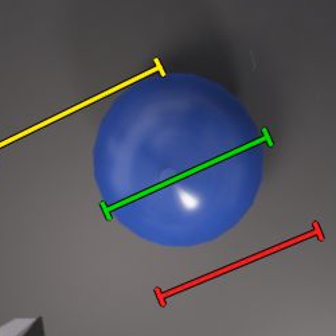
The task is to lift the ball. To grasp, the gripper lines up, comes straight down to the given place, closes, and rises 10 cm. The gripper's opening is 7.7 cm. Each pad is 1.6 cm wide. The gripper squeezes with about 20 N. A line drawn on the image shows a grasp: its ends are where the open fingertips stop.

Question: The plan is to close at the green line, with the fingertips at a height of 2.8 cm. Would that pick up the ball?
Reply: Yes
